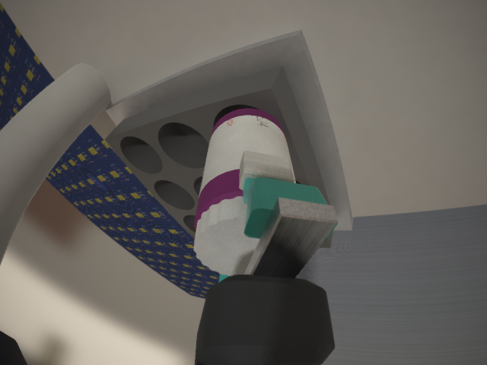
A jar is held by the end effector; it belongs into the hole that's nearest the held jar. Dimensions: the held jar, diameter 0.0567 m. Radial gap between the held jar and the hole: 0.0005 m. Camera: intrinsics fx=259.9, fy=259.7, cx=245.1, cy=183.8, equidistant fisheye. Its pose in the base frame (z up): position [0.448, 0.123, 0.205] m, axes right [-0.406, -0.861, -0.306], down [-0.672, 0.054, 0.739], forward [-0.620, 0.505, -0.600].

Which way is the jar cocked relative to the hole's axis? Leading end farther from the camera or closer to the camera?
farther

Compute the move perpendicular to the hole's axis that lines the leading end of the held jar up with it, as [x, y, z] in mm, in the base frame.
[-0.9, 4.8, 0.0]

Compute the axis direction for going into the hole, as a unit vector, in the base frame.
[0.00, 0.00, -1.00]

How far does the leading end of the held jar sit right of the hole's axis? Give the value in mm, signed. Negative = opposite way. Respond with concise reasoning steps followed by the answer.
Leading end at (248, 140), hole at (246, 135)
Gap along the axis ≈ 9.1 mm
Pushed straight in, it lands at (251, 133)
Its miss has a component of 3.5 px right
Scale that way ≈ 1.26 px/mm
Offset = 3.5 / 1.26 = 2.8 mm
Answer: 2.8

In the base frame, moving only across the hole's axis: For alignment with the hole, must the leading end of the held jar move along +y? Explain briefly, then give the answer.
Move right ≈ -2.8 mm, along [-0.70, -0.72, 0.00]
Move farther from the camera ≈ 4.0 mm, along [-0.72, 0.70, 0.00]
y: -2.8 × -0.72 + 4.0 × 0.7 = 4.8 mm
Answer: yes

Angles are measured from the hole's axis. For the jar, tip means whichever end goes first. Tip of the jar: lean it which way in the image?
Right

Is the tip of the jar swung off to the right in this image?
No.

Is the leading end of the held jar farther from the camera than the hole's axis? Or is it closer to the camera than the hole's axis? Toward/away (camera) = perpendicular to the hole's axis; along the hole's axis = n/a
closer

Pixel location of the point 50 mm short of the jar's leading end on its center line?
(248, 184)

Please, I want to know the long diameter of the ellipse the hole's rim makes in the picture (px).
72 px

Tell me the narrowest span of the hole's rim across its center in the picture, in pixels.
52 px

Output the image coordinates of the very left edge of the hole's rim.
(214, 120)

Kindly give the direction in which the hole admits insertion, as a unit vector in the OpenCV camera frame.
[0.31, -0.74, 0.60]

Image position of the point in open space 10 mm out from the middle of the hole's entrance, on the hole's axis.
(242, 143)

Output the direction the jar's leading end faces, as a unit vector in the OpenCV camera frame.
[0.00, -0.67, 0.75]
